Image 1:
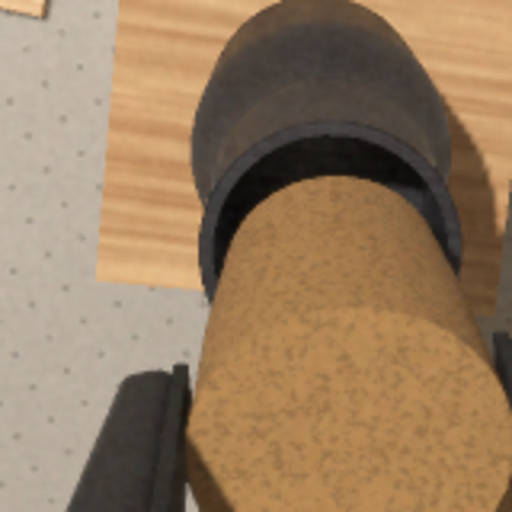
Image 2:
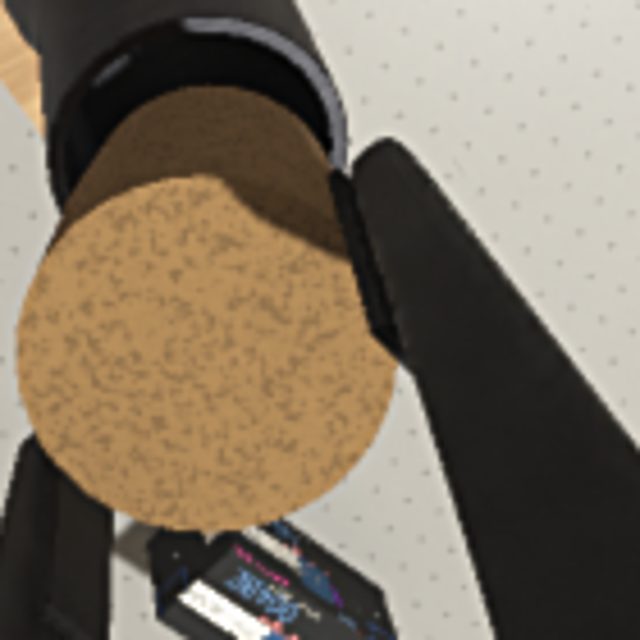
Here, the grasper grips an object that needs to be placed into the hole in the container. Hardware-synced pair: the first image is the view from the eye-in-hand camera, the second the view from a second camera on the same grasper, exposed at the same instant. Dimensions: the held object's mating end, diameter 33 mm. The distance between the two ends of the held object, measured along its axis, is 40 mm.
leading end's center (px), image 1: [333, 274]
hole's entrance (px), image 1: [330, 251]
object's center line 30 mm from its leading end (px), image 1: [346, 402]
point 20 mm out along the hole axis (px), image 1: [334, 292]
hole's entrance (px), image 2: [199, 155]
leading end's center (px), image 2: [212, 204]
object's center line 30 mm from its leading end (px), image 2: [208, 314]
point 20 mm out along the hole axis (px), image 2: [222, 240]
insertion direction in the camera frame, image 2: [-0.14, -0.35, 0.93]
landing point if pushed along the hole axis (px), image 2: [199, 155]
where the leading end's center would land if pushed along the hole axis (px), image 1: [331, 251]
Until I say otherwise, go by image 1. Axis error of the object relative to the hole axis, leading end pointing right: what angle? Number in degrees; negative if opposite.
-1
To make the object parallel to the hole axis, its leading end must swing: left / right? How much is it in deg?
right, 1°
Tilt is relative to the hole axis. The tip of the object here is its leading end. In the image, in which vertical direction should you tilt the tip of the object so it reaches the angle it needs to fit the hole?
Down
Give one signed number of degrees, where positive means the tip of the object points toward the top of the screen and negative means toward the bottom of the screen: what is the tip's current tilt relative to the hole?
12
